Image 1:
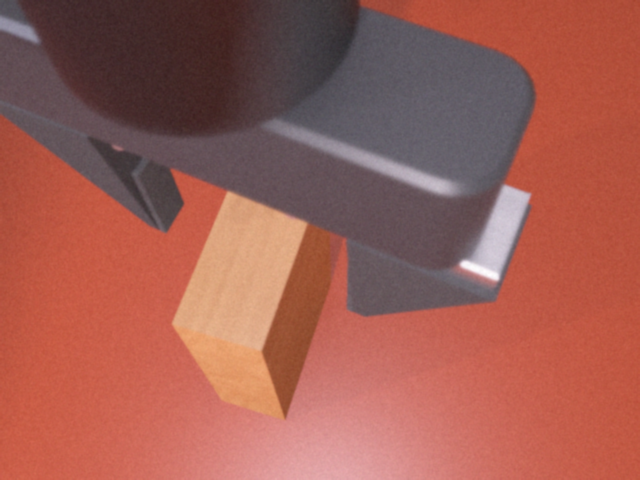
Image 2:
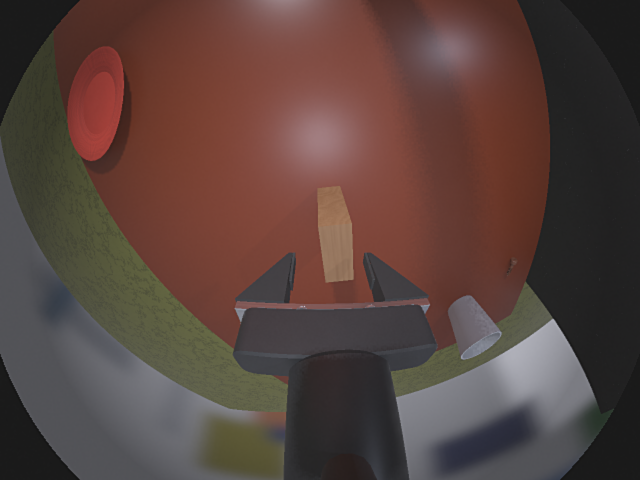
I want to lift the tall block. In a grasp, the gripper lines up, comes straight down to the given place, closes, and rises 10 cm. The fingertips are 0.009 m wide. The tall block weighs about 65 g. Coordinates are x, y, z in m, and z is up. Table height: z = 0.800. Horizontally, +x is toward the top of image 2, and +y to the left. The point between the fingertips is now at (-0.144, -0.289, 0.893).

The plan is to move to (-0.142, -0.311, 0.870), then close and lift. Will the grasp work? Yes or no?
No

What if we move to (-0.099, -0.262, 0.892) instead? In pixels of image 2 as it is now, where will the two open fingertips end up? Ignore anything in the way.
(249, 200) and (327, 199)

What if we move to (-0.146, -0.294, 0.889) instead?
(303, 256) and (368, 256)

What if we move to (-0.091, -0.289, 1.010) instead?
(229, 423) and (484, 395)

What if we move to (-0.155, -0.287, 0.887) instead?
(294, 263) and (357, 263)
